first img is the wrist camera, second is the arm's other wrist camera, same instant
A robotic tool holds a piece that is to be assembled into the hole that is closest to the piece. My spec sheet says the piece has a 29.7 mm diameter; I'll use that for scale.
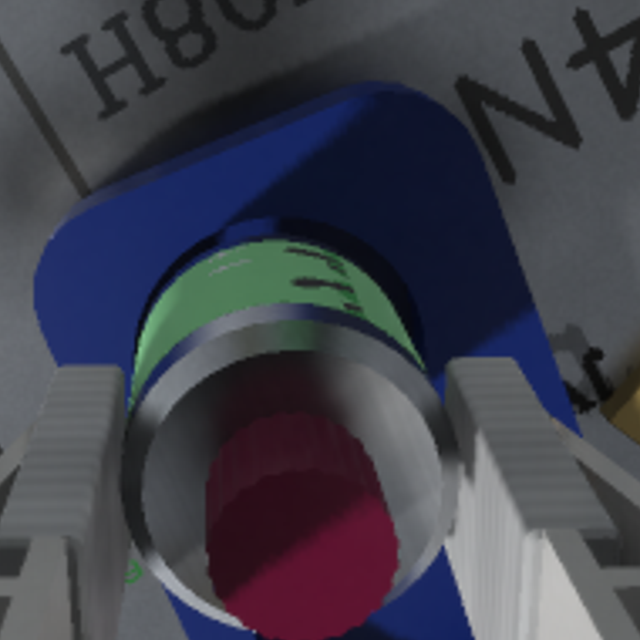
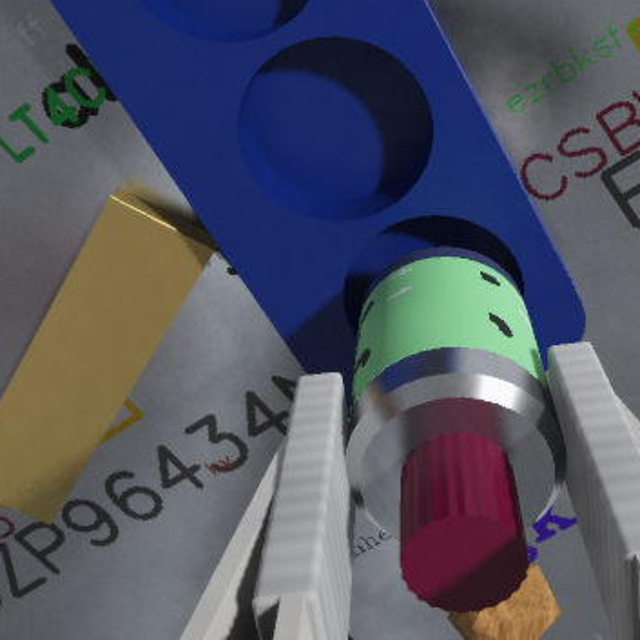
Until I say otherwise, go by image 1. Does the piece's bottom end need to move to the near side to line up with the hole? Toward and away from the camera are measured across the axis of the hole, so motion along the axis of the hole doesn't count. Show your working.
Image 1: leading end at [269, 358], hole at [279, 360]
Image 2: leading end at [442, 314], hole at [433, 297]
Let g be the gap along the axis, d the offset away from image 1's camera, and s the offset to the right in image 1
s ≈ -1.0 mm
In image 1 it looks -0.4 mm out along the axis: 0.32 g + 0.95 d + 0.01 s = -0.4
In image 2 it looks 3.0 mm out along the axis: 0.55 g - 0.82 d + 0.14 s = 3.0
Solving: g = 3.4 mm, d = -1.6 mm
Answer: No
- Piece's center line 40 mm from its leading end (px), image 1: [294, 509]
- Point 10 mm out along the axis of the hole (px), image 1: [284, 389]
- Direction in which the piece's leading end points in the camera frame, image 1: [0.00, -0.30, 0.95]
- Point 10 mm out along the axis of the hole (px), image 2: [436, 330]
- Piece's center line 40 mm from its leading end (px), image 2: [459, 500]
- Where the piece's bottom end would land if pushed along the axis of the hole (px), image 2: [441, 303]
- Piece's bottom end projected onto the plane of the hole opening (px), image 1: [268, 349]
